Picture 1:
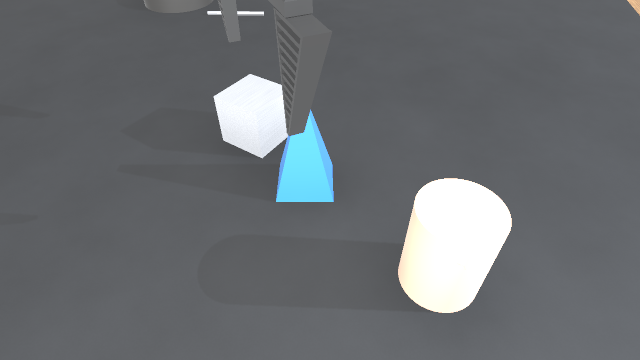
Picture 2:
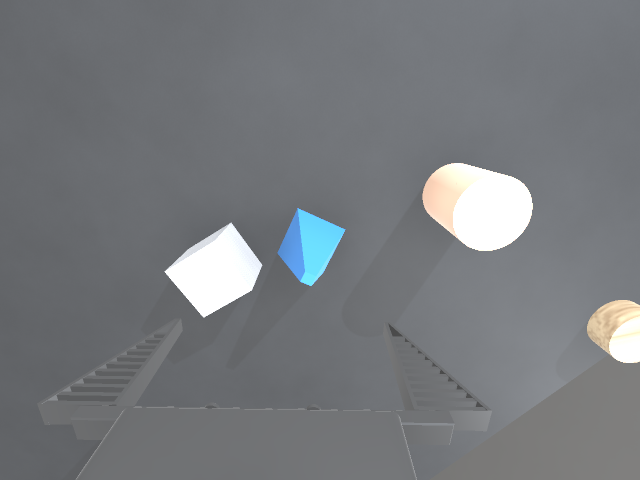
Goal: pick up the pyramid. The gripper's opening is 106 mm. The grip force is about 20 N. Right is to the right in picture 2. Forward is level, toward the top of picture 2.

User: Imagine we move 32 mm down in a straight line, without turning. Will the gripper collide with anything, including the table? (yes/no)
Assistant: no
